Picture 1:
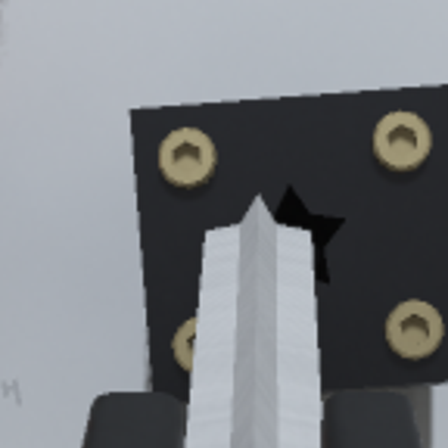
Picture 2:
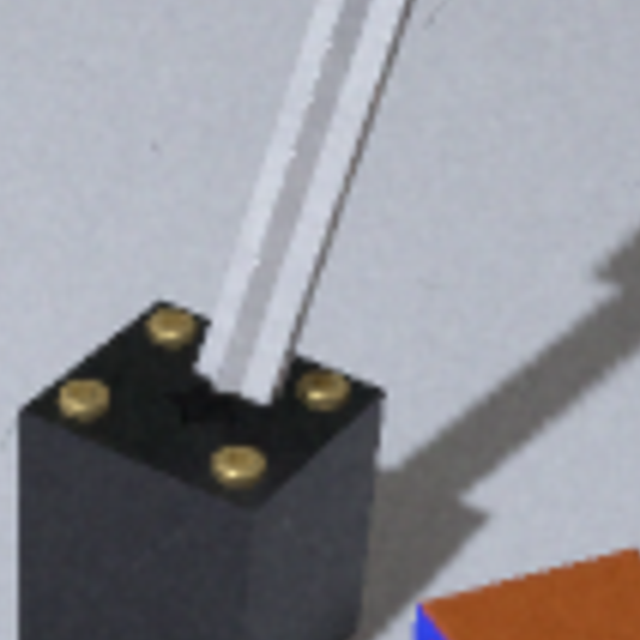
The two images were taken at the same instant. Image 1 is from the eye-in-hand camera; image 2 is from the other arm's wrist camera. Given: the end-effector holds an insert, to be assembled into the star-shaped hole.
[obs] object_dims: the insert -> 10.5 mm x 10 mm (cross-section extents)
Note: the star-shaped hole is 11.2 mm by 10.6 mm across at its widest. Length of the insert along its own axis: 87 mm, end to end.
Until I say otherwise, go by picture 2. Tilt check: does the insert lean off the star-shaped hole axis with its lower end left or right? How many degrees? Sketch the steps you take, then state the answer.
Lower end at [237, 388]
30 mm back along its center line: [318, 148]
If it were straight, that would be at [252, 168]
The difference has a component of 66.1 px right
At about 8.89 px/mm, that's 66.1 / 8.89 = 7.4 mm
Its back end leans asin(7.4 / 30) = 14° that way, so its lower end points left
Answer: left, 14°
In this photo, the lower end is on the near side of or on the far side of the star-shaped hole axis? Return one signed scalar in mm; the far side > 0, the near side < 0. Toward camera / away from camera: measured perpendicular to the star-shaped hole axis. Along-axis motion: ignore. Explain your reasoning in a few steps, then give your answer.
Lower end at [237, 388], star-shaped hole at [206, 403]
Gap along the axis ≈ 3.4 mm
Pushed straight in, it lands at [235, 412]
Its miss has a component of 6.6 px to the near side
Scale that way ≈ 4.93 px/mm
Offset = 6.6 / 4.93 = 1.3 mm
Answer: -1.3
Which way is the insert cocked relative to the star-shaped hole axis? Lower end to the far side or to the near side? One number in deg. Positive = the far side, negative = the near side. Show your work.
If it were straight, the insert would be seen about 55° from end-on
It's seen about 76° from end-on
Its back end leans 76 - 55 = 21° to the far side, so its lower end points to the near side
Answer: -21
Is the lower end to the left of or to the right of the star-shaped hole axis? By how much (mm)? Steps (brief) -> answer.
Lower end at [237, 388], star-shaped hole at [206, 403]
Gap along the axis ≈ 3.4 mm
Pushed straight in, it lands at [235, 412]
Its miss has a component of 29.3 px right
Scale that way ≈ 8.43 px/mm
Offset = 29.3 / 8.43 = 3.5 mm
Answer: right, 3.5 mm
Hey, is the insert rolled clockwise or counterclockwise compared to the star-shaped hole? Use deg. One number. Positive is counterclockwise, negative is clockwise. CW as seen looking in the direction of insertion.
-4
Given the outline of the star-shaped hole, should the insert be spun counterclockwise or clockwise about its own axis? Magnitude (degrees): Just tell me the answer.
counterclockwise, 4°
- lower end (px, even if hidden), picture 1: [258, 246]
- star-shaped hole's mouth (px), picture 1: [293, 240]
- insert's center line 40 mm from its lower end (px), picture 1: [255, 413]
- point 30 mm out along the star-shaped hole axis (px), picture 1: [301, 206]
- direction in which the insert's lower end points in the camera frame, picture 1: [0.01, -0.51, 0.86]
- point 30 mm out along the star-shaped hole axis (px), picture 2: [220, 186]
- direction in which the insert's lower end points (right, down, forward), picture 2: [-0.30, 0.92, 0.24]
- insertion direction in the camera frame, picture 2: [-0.03, 0.83, 0.56]
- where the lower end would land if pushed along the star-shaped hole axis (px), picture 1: [258, 249]
